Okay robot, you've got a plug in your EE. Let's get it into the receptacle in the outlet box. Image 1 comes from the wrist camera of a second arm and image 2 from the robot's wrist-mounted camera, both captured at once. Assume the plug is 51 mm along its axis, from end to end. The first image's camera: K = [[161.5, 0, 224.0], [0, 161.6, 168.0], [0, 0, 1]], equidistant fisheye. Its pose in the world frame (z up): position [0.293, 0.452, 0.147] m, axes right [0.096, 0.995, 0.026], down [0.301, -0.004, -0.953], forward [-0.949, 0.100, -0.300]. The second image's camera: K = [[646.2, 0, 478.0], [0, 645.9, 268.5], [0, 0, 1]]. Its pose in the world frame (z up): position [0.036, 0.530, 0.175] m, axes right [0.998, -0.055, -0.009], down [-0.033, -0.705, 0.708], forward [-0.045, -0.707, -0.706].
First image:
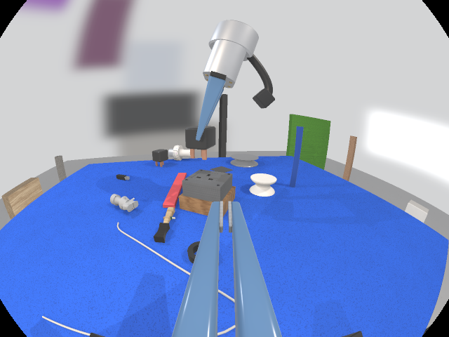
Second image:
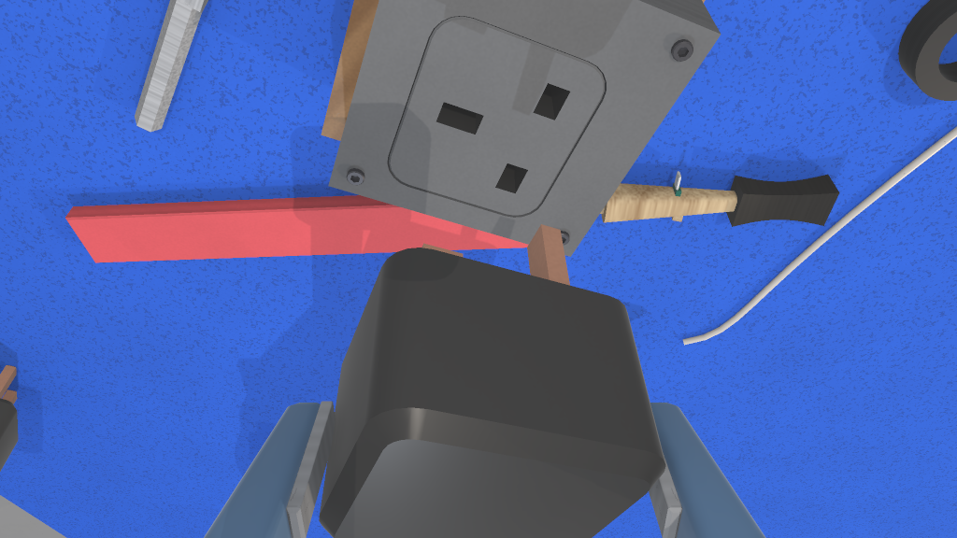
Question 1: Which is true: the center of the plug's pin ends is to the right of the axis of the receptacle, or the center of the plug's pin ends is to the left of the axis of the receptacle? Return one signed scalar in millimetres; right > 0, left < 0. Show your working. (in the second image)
Tip at x=475, y=263, receptacle at x=491, y=129
Gap along the axis ≈ 32.6 mm
Pushed straight in, it lands at x=477, y=165
Its miss has a component of 13.9 px left
Scale that way ≈ 4.38 px/mm
Offset = 13.9 / 4.38 = 3.2 mm
Final answer: -3.2

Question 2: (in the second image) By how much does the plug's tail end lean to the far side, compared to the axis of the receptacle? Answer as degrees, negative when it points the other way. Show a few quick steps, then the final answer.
Tip at x=475, y=263
50 mm back along its center line: x=484, y=507
If it were straight, that would be at x=471, y=507
The difference has a component of 0.3 px to the far side
At about 3.09 px/mm, that's 0.3 / 3.09 = 0.1 mm
Its tail end leans asin(0.1 / 50) = 0° that way
Final answer: 0

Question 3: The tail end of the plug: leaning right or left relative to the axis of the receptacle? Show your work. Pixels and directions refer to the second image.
Tip at x=475, y=263
50 mm back along its center line: x=484, y=507
If it were straight, that would be at x=471, y=507
The difference has a component of 12.8 px right
At about 6.97 px/mm, that's 12.8 / 6.97 = 1.8 mm
Its tail end leans asin(1.8 / 50) = 2° that way, so its tip points left
Final answer: Right

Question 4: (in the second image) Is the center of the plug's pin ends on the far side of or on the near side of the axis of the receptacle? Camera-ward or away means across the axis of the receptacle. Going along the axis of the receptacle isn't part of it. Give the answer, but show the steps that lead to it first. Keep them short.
The second image: tip at x=475, y=263, receptacle at x=491, y=129
The first image: tip at x=201, y=157, receptacle at x=206, y=176
Let g be the gap along the axis, d the offset away from the second image's camera, and s the offset to the right in the second image
s ≈ -3.2 mm
In the second image it looks 25.9 mm out along the axis: 0.54 g + 0.84 d + 0.02 s = 25.9
In the first image it looks 31.9 mm out along the axis: 0.94 g + 0.02 d - 0.35 s = 31.9
Solving: g = 32.5 mm, d = 10.0 mm
Final answer: Far side
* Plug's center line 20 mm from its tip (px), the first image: x=201, y=145
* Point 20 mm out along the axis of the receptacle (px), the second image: x=492, y=184
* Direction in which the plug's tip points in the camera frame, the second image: [-0.03, -0.71, 0.70]
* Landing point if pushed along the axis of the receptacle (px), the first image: x=201, y=175

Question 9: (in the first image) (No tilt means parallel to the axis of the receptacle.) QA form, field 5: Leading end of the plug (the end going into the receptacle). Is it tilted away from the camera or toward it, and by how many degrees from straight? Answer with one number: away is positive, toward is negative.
2°

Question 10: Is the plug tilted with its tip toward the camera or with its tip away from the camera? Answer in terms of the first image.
It's tilted 2° with its tip away from the camera.
